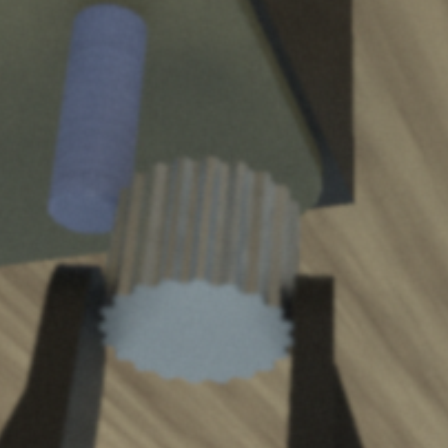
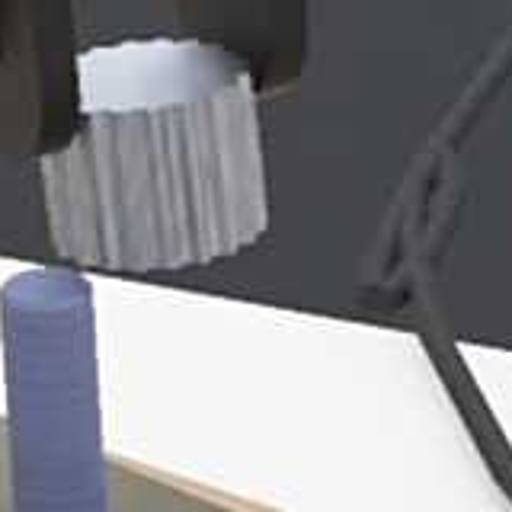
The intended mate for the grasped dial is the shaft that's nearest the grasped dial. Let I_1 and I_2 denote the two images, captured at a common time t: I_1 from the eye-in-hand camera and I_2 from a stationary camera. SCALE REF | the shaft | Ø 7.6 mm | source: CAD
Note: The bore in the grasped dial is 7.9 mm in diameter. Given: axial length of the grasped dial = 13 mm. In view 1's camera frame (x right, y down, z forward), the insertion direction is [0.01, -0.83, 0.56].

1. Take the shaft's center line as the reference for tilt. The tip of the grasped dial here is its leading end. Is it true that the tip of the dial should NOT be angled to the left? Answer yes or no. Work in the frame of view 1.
no
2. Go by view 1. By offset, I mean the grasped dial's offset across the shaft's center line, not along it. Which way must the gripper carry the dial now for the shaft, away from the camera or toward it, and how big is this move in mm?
Away from the camera, 3.4 mm.
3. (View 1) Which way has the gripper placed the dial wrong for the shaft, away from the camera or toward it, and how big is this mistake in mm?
Toward the camera, 3.4 mm.
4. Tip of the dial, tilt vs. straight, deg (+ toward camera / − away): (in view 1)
-5°
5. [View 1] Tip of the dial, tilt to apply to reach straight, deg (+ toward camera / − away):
5°
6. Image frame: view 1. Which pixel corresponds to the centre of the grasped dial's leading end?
[208, 214]
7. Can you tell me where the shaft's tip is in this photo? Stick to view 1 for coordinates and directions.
[88, 215]
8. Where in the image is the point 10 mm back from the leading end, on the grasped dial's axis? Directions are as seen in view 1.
[199, 304]
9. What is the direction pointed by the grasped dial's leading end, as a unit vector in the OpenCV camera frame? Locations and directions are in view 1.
[0.03, -0.78, 0.63]
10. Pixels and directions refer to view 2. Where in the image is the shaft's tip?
[45, 284]
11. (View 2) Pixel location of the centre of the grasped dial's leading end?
[159, 231]
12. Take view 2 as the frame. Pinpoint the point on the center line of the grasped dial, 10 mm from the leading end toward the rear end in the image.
[145, 112]
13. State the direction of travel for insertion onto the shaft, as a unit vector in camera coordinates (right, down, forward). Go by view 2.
[0.01, 0.85, 0.52]
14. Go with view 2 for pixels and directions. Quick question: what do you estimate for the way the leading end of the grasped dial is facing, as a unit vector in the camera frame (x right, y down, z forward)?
[0.07, 0.88, 0.47]
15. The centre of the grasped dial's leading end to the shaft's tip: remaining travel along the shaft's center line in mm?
0.9 mm
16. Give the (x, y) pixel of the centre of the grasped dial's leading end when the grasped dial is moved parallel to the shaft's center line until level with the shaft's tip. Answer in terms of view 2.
[160, 242]
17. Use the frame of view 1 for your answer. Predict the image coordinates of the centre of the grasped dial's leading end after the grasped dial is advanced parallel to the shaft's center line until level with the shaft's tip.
[208, 206]
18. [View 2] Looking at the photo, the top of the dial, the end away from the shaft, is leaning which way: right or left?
left
